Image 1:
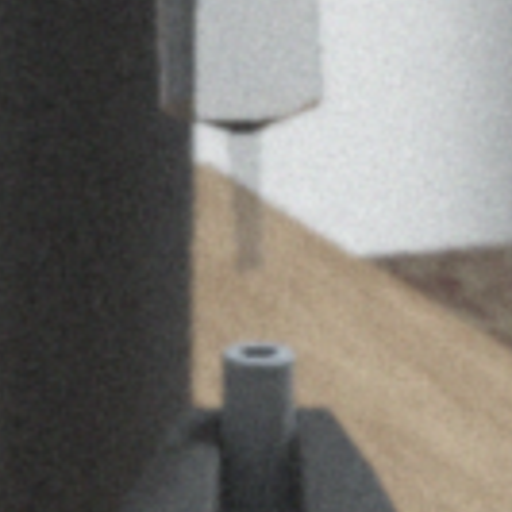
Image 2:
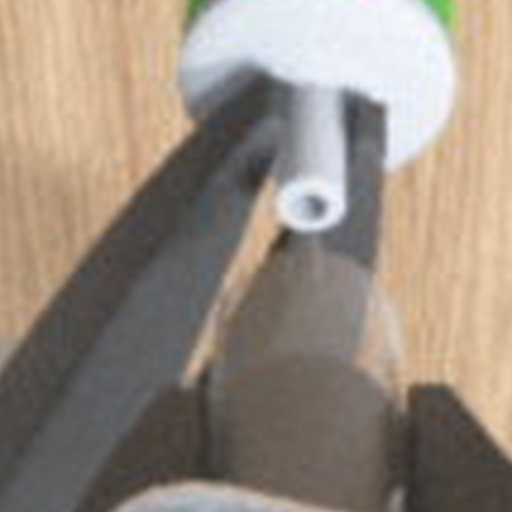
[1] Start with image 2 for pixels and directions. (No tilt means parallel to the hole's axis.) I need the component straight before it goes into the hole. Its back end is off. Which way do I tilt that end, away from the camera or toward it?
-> Away from the camera.
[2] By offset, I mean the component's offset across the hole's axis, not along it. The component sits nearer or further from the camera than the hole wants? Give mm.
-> Nearer, 2.8 mm.
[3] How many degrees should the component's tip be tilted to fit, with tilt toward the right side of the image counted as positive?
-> 2°
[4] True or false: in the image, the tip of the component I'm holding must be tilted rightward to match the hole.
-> True
